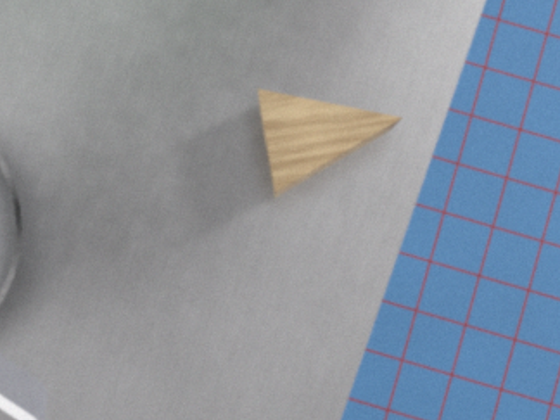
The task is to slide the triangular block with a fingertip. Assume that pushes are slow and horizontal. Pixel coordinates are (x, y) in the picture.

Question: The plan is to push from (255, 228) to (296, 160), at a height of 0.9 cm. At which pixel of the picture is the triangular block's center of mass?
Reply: (309, 138)

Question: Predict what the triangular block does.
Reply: It slides along with almost no turn.
